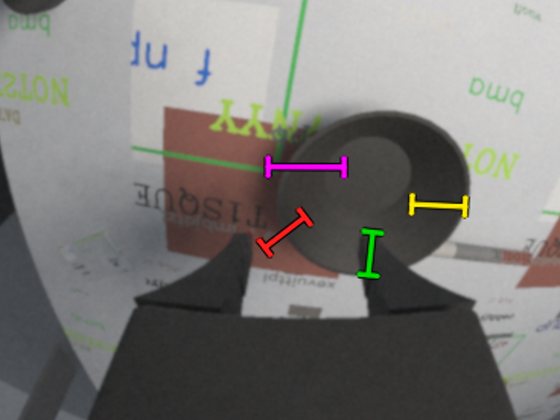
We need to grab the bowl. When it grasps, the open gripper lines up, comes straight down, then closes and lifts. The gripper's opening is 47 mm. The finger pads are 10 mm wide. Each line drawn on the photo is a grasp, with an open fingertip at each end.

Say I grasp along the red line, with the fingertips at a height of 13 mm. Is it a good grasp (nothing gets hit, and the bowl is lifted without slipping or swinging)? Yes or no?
No
